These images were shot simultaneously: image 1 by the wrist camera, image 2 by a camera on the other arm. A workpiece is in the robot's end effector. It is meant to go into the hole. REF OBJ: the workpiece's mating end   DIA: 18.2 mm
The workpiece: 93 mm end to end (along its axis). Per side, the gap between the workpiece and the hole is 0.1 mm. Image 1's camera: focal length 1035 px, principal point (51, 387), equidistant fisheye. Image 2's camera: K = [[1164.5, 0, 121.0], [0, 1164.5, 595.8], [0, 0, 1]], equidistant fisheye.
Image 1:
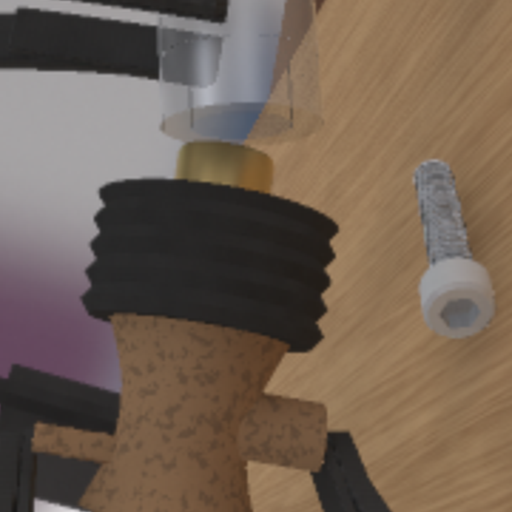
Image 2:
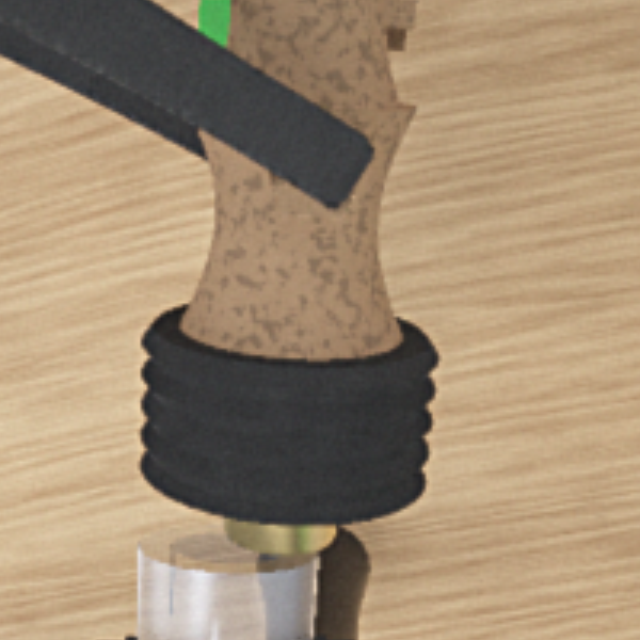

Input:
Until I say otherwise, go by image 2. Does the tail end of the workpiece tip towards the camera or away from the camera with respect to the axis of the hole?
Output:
towards
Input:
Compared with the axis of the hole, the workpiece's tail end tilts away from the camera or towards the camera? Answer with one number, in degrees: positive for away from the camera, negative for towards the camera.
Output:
-10
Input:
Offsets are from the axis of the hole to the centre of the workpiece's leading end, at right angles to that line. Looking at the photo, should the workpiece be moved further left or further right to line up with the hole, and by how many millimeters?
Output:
Further left, 8.0 mm
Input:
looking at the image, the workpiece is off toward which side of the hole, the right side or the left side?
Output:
the right side
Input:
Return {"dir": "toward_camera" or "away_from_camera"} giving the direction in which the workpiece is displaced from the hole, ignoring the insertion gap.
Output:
{"dir": "toward_camera"}
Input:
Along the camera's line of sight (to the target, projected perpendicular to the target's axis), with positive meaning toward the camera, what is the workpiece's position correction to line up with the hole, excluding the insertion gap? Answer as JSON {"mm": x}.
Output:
{"mm": -1.3}
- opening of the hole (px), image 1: (241, 126)
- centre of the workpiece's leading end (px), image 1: (227, 155)
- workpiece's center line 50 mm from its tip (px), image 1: (184, 421)
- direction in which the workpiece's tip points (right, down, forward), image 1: [0.17, -0.99, 0.02]
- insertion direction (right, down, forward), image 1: [0.00, -1.00, 0.03]
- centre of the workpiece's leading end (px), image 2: (279, 531)
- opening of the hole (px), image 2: (228, 547)
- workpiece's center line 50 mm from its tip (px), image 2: (296, 220)
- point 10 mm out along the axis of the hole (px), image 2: (230, 487)
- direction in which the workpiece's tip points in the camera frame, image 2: [0.00, 0.88, 0.47]
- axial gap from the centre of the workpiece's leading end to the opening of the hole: 3.4 mm
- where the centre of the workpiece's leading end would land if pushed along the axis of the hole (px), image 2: (278, 552)
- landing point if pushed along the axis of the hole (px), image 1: (226, 137)
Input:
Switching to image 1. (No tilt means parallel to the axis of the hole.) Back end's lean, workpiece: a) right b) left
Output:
b
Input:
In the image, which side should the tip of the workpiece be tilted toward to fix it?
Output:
Left
